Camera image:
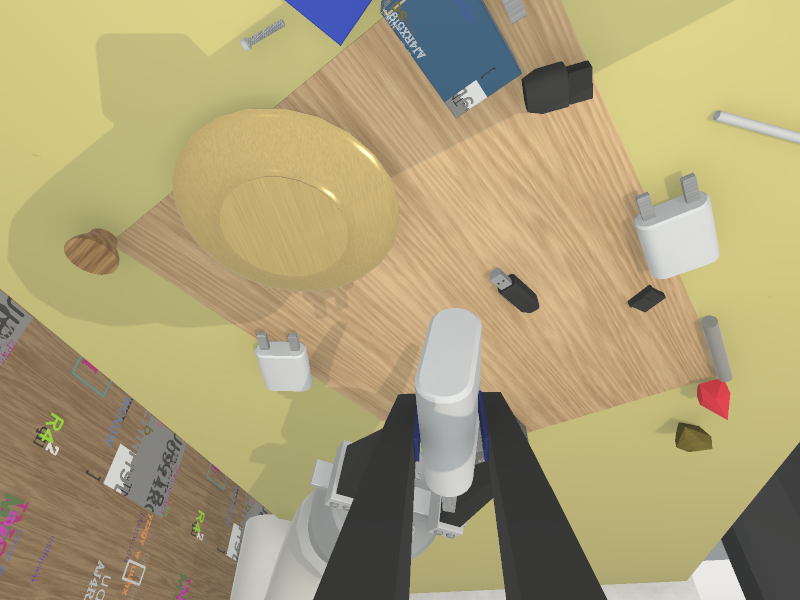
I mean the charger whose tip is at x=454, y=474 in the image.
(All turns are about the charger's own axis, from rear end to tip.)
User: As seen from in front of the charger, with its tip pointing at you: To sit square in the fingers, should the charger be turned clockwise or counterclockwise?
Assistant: Clockwise
